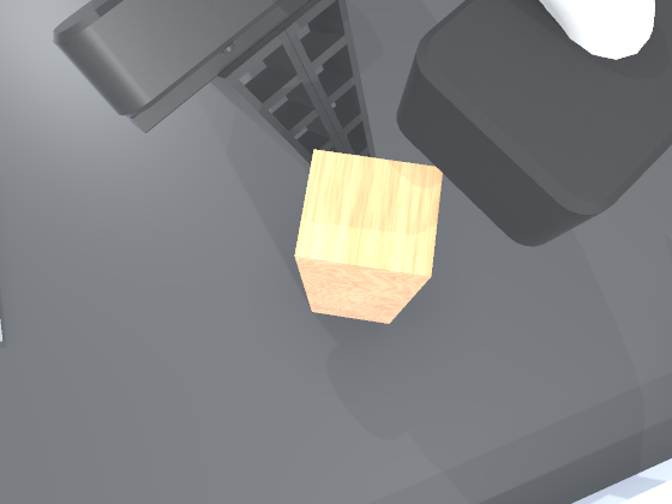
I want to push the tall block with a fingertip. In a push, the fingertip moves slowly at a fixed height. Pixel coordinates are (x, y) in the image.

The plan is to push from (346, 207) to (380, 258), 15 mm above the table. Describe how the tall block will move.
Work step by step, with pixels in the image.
In the image, it goes mostly down.
The center of mass is at (360, 258). Projected to the push's height, it's at (356, 278).
The push's line passes right of the center of mass.
Pushing down, right of the center of mass, turns it clockwise.
Answer: It slides, and turns clockwise by about 15° (seen from above).
